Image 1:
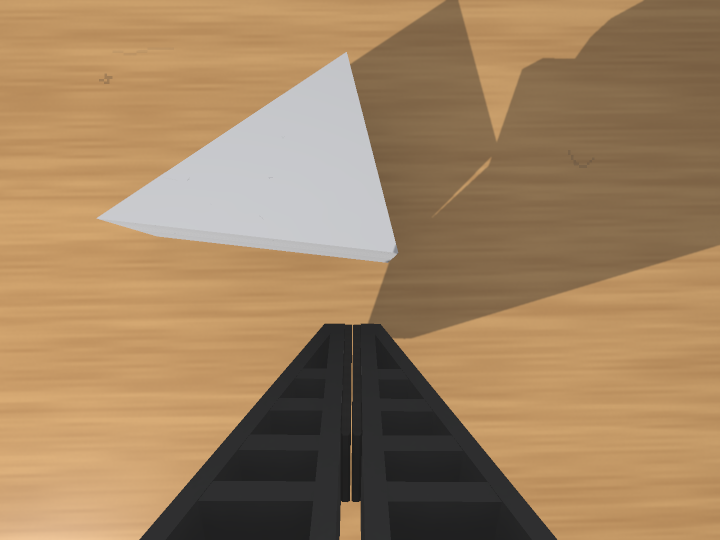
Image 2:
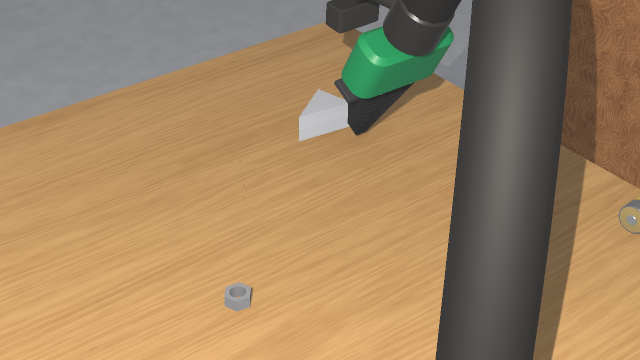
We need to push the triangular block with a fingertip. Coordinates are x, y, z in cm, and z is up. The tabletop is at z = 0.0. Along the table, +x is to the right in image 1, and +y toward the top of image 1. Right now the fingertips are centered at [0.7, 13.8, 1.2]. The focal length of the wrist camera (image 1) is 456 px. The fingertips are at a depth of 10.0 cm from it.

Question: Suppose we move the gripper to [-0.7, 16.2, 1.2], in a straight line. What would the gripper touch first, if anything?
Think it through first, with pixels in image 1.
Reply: Path of the gripper's tip: [352, 352] to [289, 242]
Height above the table: 1.2 cm to 1.2 cm
After 1.9 cm, a finger hits the triangular block at [335, 248].
Answer: The triangular block
